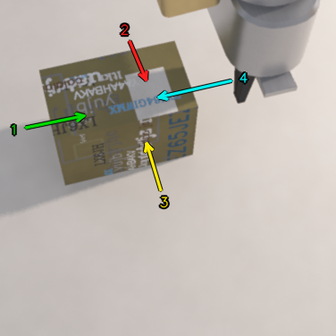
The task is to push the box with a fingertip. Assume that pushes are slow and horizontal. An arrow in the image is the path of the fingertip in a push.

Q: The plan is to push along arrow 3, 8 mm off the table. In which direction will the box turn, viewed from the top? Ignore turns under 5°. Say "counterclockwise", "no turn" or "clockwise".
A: counterclockwise
